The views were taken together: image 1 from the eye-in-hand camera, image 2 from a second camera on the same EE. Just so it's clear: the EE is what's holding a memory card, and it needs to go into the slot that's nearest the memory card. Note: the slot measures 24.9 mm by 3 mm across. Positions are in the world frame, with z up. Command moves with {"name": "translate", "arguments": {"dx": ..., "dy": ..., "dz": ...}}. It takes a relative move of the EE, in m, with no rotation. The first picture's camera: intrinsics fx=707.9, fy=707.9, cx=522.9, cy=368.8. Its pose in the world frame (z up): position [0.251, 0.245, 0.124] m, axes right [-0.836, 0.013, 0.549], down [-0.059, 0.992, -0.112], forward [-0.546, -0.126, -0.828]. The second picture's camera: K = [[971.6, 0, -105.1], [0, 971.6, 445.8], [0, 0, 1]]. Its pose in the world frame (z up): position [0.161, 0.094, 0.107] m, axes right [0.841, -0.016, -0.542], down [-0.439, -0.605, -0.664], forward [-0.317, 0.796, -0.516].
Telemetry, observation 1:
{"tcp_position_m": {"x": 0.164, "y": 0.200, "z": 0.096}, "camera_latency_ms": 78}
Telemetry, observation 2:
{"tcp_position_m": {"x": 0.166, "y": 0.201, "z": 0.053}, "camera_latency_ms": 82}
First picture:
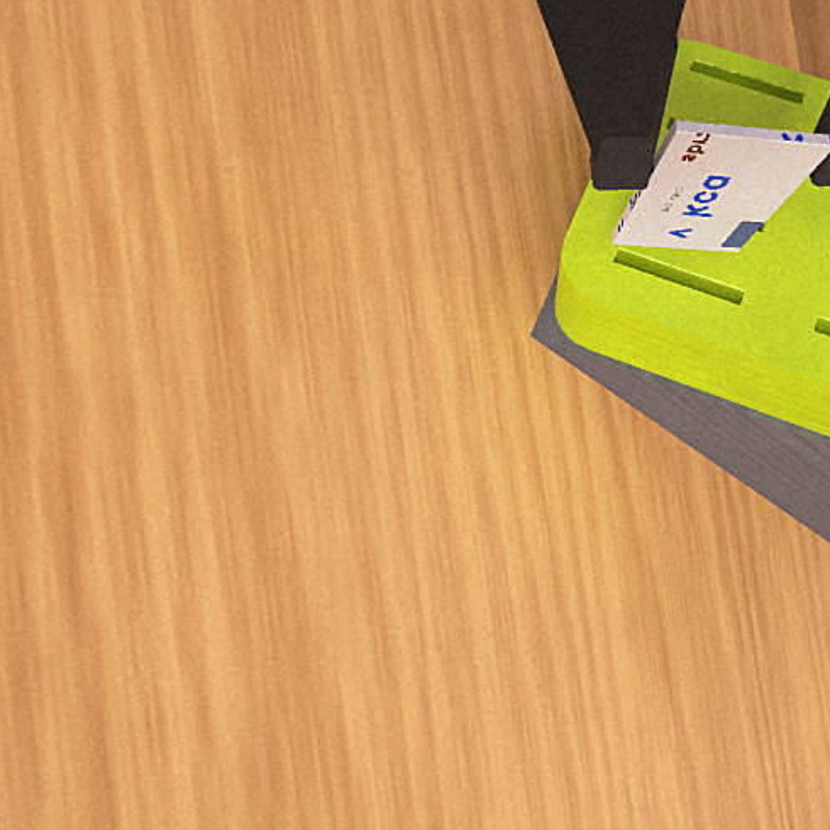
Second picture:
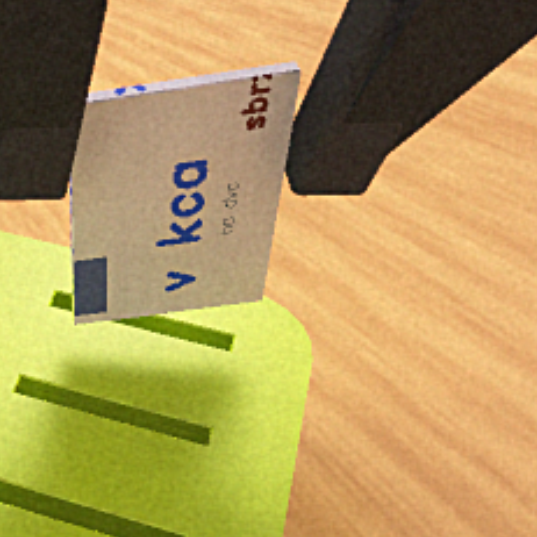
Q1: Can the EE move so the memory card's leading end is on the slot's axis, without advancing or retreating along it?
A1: {"name": "translate", "arguments": {"dx": -0.001, "dy": 0.004, "dz": 0.002}}
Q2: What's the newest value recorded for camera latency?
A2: 82 ms
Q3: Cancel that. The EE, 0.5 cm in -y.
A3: {"name": "translate", "arguments": {"dx": 0.000, "dy": -0.005, "dz": 0.000}}
